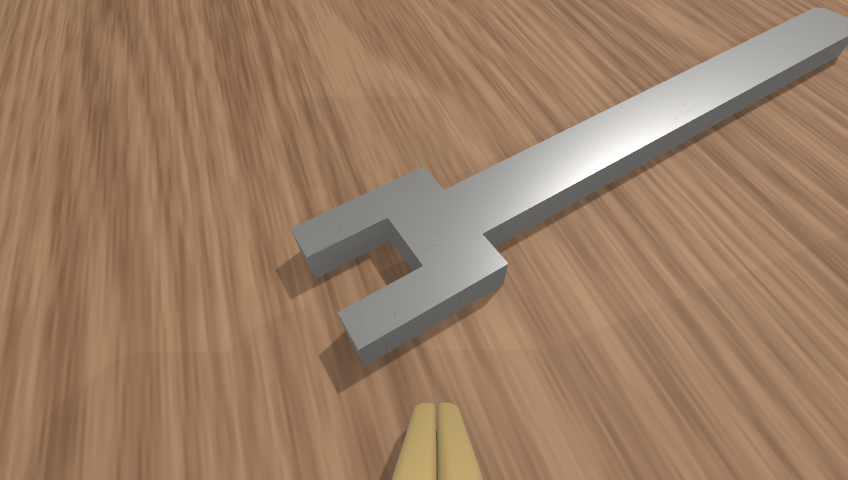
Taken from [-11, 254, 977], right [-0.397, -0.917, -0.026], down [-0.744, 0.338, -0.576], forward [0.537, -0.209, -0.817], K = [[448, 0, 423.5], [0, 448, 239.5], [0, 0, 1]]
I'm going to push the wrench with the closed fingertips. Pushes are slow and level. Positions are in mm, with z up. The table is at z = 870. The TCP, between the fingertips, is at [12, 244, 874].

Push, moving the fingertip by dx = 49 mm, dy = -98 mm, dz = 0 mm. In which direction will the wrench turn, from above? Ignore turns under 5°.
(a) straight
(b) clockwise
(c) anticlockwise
a

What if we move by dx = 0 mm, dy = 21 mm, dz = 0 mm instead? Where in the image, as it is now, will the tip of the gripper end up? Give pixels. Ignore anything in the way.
[347, 456]
